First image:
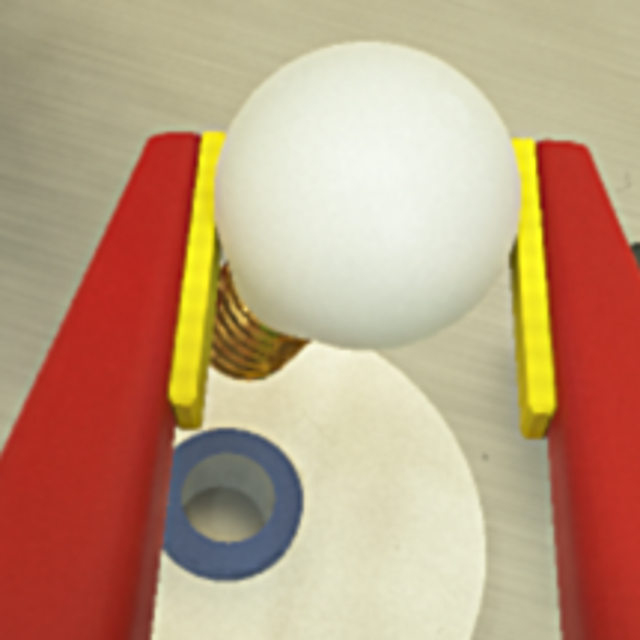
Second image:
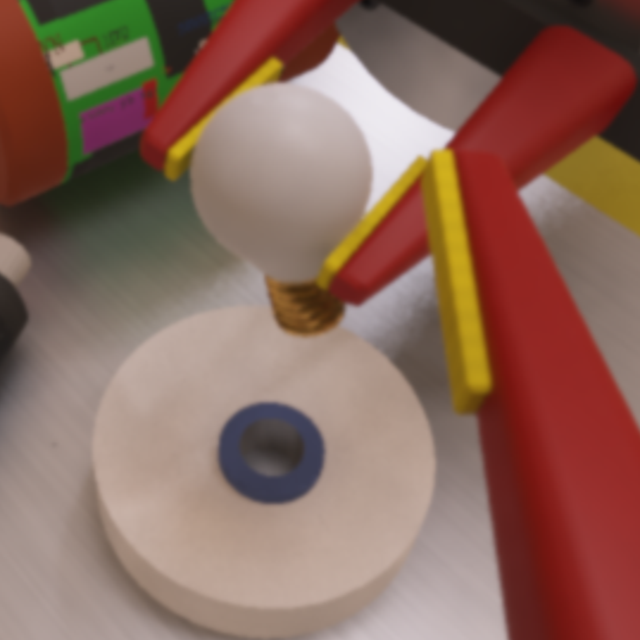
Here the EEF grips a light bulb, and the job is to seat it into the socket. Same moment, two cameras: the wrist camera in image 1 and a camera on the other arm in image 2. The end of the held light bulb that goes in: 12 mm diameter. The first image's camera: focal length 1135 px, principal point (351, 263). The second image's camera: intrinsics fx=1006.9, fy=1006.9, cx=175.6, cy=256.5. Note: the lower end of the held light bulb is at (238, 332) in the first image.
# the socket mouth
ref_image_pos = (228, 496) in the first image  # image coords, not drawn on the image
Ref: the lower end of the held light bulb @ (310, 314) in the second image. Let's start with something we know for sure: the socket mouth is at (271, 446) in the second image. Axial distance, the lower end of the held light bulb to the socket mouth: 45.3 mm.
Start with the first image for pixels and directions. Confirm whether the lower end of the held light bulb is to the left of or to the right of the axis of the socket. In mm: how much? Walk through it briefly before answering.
Leading end at (238, 332), socket at (228, 496)
Gap along the axis ≈ 45.3 mm
Pushed straight in, it lands at (206, 497)
Its miss has a component of 21.0 px left
Scale that way ≈ 7.28 px/mm
Offset = 21.0 / 7.28 = 2.9 mm
Final answer: Left, 2.9 mm

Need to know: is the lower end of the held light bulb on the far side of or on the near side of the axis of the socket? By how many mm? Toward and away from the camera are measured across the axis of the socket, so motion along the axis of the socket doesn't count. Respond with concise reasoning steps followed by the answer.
The first image: leading end at (238, 332), socket at (228, 496)
The second image: leading end at (310, 314), socket at (271, 446)
Let g be the gap along the axis, d the offset away from the first image's camera, and s the offset to the right in the first image
s ≈ -2.9 mm
In the first image it looks 16.6 mm out along the axis: 0.38 g + 0.92 d + 0.02 s = 16.6
In the second image it looks 21.9 mm out along the axis: 0.5 g - 0.73 d + 0.46 s = 21.9
Solving: g = 45.5 mm, d = -0.7 mm
Final answer: Near side, 0.7 mm

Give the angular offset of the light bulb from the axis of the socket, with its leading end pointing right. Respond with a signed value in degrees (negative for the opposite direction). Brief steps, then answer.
Leading end at (238, 332)
30 mm back along its center line: (381, 182)
If it were straight, that would be at (273, 151)
The difference has a component of 112.6 px right
At about 11.87 px/mm, that's 112.6 / 11.87 = 9.5 mm
Its top leans asin(9.5 / 30) = 18° that way, so its leading end points left
Final answer: -18

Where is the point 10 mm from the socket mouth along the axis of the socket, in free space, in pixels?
(235, 467)

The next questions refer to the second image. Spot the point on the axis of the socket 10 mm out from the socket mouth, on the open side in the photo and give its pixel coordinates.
(276, 419)

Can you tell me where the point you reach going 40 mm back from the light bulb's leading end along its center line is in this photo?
(265, 101)

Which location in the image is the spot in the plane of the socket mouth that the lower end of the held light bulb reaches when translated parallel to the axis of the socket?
(285, 453)

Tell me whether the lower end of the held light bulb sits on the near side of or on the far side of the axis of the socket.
Near side

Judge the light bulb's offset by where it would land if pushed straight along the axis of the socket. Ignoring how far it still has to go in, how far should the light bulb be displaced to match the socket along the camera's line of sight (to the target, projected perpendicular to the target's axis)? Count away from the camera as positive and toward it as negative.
+0.9 mm
